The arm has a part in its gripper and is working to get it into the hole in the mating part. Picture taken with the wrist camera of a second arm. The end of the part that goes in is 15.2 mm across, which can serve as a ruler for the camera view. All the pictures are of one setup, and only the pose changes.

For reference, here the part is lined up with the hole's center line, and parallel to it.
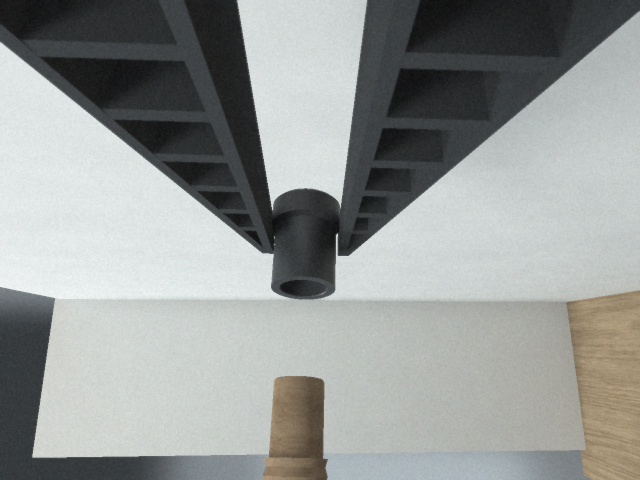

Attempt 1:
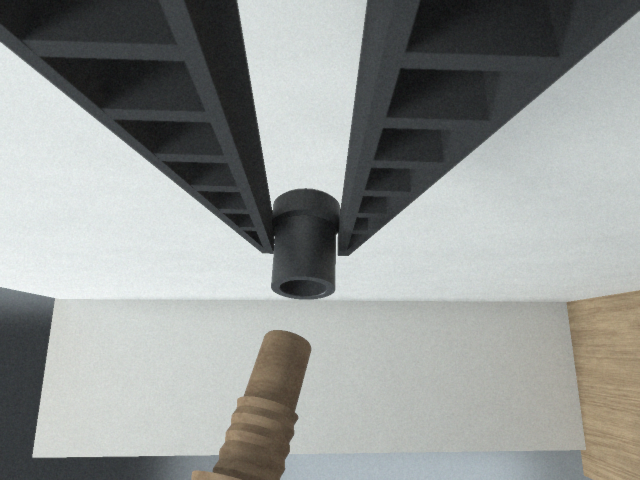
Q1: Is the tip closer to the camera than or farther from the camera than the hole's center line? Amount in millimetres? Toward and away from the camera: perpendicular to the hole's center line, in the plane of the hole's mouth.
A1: Closer, 1.5 mm
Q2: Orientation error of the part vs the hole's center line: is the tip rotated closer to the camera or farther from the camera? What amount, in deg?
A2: Farther, 11°
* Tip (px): [288, 341]
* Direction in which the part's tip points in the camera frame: [0.23, -0.76, 0.61]
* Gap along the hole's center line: 18.1 mm

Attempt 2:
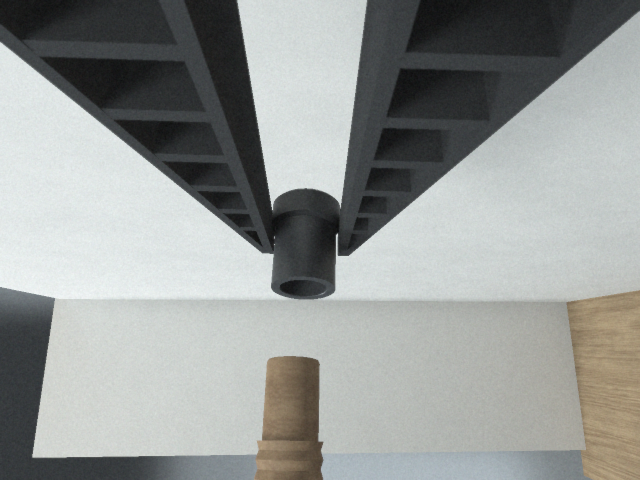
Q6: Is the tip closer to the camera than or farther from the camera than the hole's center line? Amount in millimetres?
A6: Closer, 8.2 mm
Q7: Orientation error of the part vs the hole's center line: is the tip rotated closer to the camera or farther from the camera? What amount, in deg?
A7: Closer, 2°
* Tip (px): [293, 360]
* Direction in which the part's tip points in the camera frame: [0.02, -0.90, 0.43]
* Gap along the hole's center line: 25.1 mm
